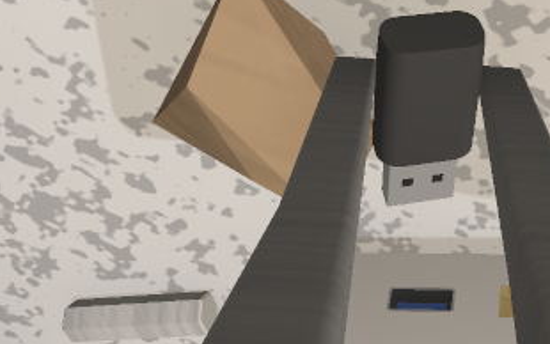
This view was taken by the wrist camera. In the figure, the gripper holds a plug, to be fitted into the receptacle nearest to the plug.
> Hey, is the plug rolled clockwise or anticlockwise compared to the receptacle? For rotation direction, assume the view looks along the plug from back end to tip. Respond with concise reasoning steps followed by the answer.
Across its tip, its midline runs from (384, 198) to (449, 188)
Matched to the receptacle, that would run from (383, 189) to (451, 197)
So it's rolled about 20° anticlockwise
Answer: Anticlockwise

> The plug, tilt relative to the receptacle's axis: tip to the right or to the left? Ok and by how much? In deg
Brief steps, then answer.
Tip at (417, 193)
30 mm back along its center line: (429, 62)
If it were straight, that would be at (396, 61)
The difference has a component of 32.2 px to the right
At about 6.35 px/mm, that's 32.2 / 6.35 = 5.1 mm
Its back end leans asin(5.1 / 30) = 10° that way, so its tip points to the left
Answer: 10° left

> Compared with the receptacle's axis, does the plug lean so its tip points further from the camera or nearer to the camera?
Further

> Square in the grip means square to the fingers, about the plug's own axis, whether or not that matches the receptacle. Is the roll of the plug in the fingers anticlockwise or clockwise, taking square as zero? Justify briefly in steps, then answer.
Across its tip, its midline runs from (384, 198) to (449, 188)
Square in the fingers, that would run from (383, 191) to (451, 195)
So it's rolled about 15° anticlockwise
Answer: Anticlockwise
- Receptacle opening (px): (421, 299)
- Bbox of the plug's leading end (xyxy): [381, 179, 453, 207]
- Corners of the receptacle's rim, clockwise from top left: (392, 289), (453, 290), (451, 310), (388, 309)
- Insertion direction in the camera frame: [0.10, 0.80, 0.59]
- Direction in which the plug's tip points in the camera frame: [-0.07, 0.79, 0.61]
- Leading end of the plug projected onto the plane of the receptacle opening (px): (434, 301)
